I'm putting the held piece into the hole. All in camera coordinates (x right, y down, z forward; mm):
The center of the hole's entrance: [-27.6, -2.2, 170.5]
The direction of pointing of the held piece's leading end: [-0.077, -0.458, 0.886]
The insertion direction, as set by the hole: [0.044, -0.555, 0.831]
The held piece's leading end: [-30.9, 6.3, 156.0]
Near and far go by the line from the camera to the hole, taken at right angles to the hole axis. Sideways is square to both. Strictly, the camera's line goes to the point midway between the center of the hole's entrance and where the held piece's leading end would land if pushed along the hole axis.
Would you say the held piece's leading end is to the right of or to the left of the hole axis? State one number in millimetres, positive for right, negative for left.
-2.7
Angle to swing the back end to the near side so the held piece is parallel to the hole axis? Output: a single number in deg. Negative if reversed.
-8.5
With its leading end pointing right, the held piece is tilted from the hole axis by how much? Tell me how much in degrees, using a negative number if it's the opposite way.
-4.2
